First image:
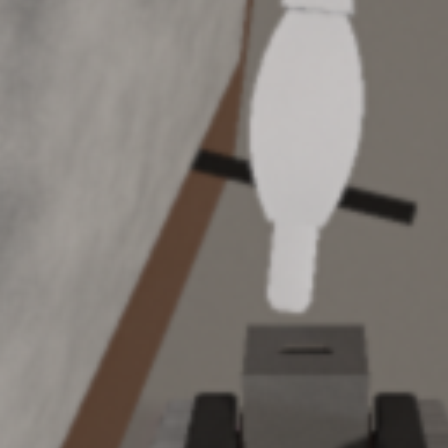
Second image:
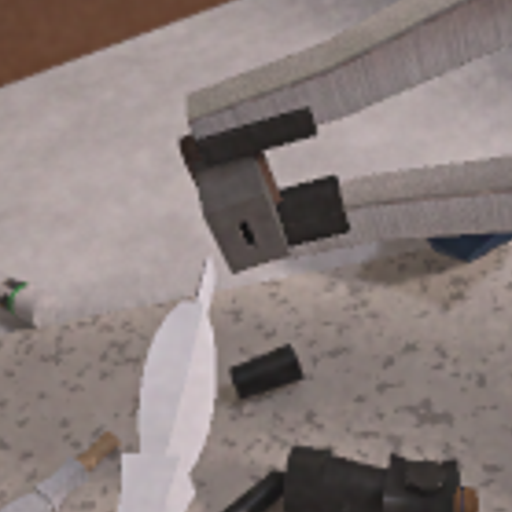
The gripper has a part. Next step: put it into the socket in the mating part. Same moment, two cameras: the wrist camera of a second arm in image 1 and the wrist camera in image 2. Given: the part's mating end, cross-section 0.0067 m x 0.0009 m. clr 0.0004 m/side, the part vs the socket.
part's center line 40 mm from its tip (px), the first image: (314, 52)
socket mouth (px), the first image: (305, 349)
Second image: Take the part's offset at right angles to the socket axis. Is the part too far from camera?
Yes
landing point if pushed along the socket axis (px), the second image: (210, 259)
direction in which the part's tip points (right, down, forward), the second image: [0.22, -0.67, 0.71]
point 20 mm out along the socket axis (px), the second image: (268, 315)
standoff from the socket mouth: 0.8 mm
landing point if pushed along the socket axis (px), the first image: (287, 315)
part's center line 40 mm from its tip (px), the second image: (167, 439)
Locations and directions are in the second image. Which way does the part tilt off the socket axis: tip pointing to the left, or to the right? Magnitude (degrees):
right, 18°
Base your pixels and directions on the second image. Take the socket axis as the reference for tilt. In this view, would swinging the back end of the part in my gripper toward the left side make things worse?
Yes
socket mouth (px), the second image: (247, 235)
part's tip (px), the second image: (211, 262)
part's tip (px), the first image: (287, 310)
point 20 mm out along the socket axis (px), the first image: (305, 227)
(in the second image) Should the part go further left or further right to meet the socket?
right
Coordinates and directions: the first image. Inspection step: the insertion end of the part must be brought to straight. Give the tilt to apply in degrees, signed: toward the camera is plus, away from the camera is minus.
-17°
